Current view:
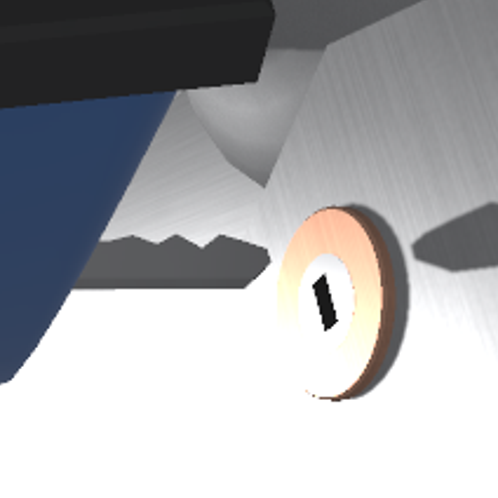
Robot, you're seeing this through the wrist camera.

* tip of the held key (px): (264, 260)
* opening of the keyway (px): (325, 302)
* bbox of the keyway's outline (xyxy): [312, 272, 338, 333]
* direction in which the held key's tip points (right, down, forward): [0.96, 0.00, 0.29]
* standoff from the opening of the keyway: 7.7 mm
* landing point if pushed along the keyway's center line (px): (318, 264)
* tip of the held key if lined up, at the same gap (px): (271, 300)
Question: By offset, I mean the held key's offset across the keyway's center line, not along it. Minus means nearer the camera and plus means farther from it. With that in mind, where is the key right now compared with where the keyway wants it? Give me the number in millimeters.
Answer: +2.1 mm
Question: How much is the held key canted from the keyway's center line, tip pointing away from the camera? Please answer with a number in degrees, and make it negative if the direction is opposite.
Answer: -2
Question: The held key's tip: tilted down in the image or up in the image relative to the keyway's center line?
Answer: up
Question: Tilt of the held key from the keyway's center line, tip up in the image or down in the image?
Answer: up
